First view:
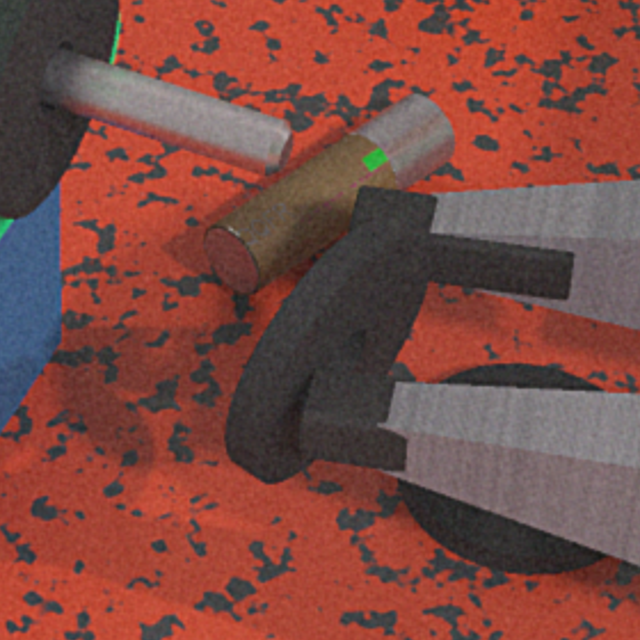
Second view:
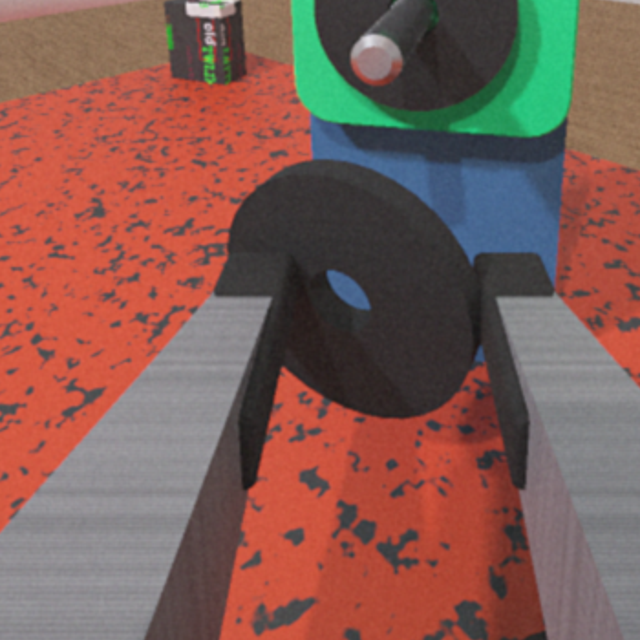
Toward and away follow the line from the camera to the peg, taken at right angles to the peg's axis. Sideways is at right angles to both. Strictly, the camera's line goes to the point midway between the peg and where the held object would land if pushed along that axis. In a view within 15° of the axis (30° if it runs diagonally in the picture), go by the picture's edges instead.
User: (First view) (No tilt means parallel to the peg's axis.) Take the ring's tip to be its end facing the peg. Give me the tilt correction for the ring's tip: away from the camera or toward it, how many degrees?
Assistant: Toward the camera, 7°
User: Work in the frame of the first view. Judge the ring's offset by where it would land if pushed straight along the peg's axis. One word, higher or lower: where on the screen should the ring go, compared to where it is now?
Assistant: higher
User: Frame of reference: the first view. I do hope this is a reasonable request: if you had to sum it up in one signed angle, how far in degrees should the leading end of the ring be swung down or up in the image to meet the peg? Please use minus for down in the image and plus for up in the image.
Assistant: -13°
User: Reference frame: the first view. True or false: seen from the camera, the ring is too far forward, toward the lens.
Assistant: False
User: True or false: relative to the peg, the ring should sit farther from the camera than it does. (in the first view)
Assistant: False
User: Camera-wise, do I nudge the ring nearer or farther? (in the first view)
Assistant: nearer
